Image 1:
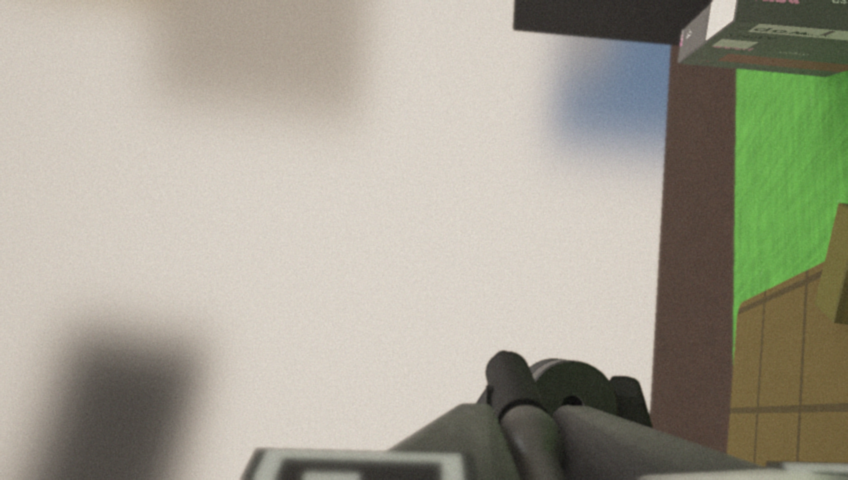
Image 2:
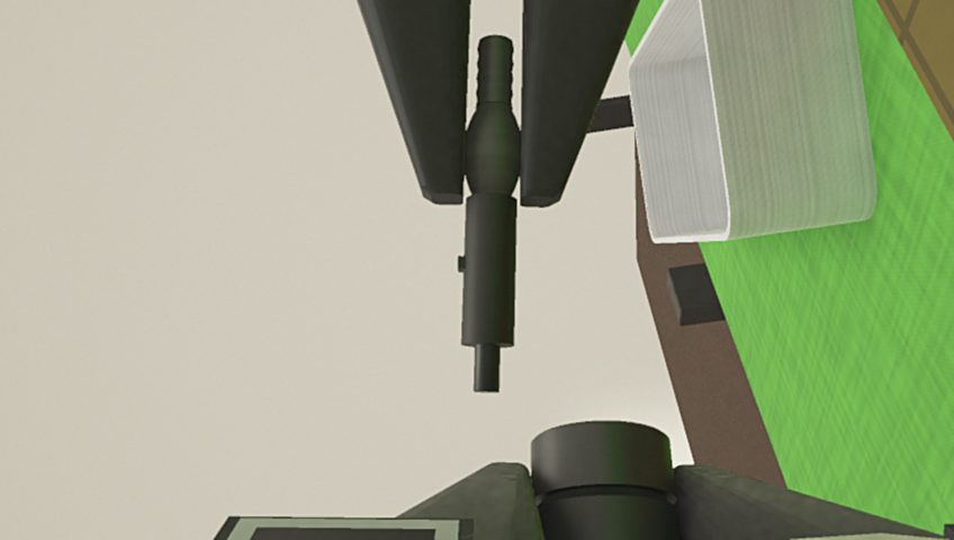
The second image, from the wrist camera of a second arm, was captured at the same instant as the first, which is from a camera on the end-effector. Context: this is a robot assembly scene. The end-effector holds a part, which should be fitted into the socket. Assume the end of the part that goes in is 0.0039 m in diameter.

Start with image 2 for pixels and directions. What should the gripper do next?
Swing the part's rear end 2 degrees left and 17 degrees away from the camera, pivoting on its tip. Shift the part 15.6 mm right and 7.9 mm toward the camera. Then slide it straight in.
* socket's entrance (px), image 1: [572, 406]
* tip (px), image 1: [503, 359]
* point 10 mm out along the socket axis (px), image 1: [582, 410]
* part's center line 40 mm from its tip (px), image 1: [533, 455]
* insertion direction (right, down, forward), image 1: [0.01, 0.14, 0.99]
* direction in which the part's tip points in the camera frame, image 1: [0.00, -0.17, 0.99]
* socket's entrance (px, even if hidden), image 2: [599, 441]
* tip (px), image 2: [486, 392]
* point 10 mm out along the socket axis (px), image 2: [595, 371]
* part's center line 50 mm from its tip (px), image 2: [494, 76]
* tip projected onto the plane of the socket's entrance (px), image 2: [486, 460]
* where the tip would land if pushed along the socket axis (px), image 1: [498, 358]
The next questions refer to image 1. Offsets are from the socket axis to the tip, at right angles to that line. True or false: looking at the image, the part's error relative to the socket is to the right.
False
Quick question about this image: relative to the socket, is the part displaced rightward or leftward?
It's displaced leftward.
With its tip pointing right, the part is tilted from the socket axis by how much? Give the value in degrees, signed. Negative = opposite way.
-1
